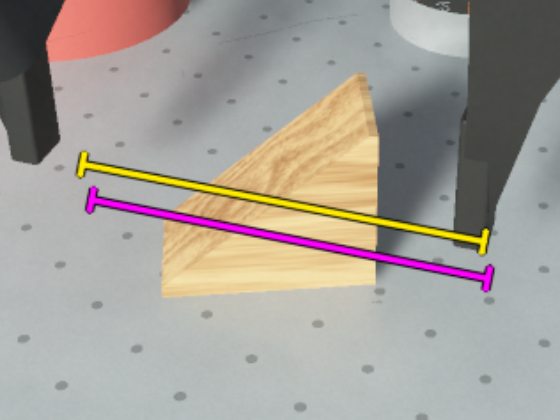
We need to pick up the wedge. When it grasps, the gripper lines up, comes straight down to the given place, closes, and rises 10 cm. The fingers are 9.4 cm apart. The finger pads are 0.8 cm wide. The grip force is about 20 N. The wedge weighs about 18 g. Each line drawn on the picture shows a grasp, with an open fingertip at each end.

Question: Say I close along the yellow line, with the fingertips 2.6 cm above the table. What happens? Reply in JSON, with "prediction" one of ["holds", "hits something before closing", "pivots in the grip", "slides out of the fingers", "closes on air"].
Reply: {"prediction": "slides out of the fingers"}
